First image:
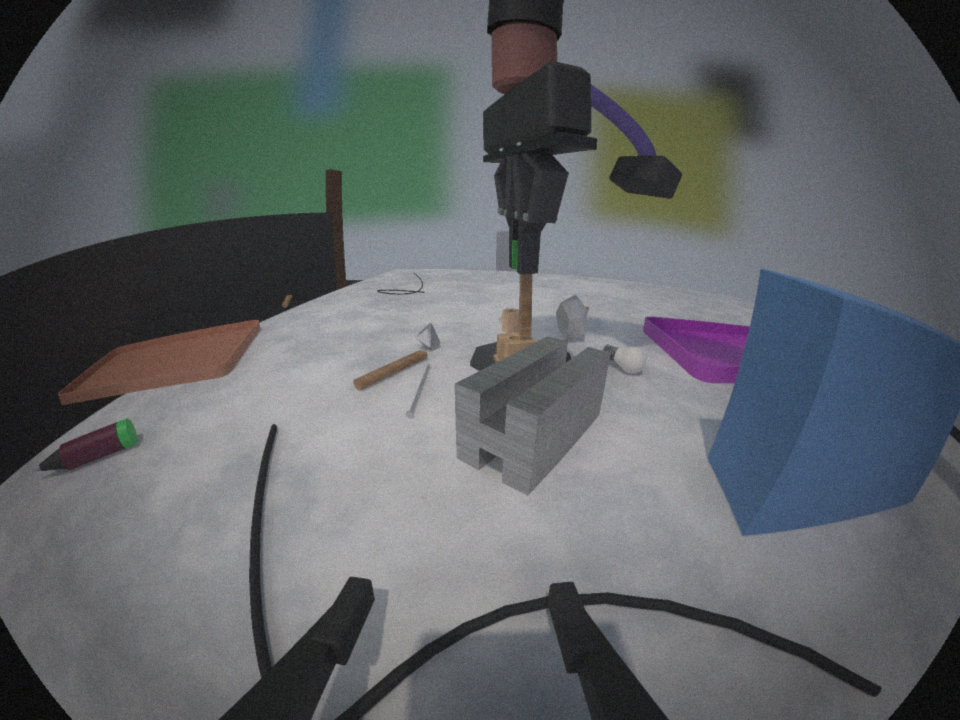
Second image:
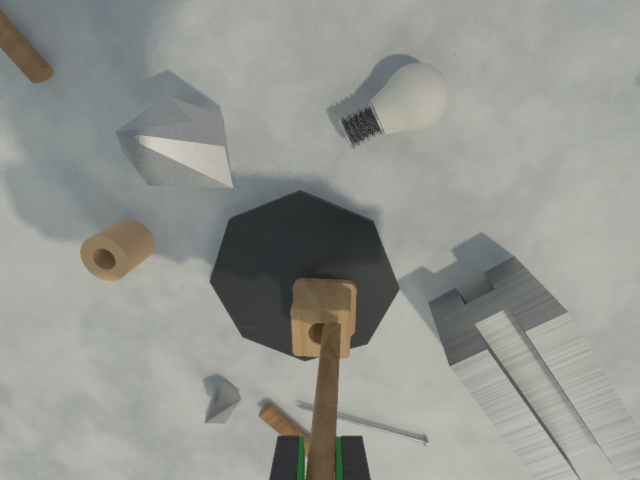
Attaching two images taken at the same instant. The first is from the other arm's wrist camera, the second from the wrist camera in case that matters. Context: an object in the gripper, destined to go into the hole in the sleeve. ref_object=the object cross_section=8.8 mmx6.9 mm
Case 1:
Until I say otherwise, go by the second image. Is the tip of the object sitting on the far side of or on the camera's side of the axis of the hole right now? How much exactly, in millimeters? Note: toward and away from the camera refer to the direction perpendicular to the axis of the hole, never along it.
4.8 mm to the camera's side
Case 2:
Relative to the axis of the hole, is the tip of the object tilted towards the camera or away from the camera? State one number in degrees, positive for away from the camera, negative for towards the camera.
-3
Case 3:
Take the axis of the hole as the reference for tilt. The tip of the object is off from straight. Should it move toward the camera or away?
away
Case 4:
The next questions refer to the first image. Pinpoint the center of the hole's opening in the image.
[516, 337]
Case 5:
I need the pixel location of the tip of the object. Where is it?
[525, 335]
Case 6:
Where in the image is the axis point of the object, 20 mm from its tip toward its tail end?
[525, 307]
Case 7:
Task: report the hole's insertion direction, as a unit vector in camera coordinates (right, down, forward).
[-0.01, 0.92, 0.39]
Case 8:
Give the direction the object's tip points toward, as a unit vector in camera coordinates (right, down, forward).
[0.03, 0.91, 0.41]
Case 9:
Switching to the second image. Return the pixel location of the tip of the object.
[334, 331]
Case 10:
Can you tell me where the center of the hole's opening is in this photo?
[320, 334]
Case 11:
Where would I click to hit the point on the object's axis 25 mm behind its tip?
[330, 384]
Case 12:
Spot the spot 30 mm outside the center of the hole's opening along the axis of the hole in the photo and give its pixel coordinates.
[311, 394]
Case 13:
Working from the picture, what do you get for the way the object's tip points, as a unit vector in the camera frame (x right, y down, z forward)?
[0.08, -0.42, 0.90]
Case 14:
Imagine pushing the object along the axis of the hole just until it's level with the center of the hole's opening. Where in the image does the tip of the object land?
[334, 325]
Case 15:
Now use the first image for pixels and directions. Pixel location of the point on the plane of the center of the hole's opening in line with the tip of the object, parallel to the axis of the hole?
[524, 339]
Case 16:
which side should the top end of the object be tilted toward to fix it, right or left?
right
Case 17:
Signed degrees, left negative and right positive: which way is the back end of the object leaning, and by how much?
-2°
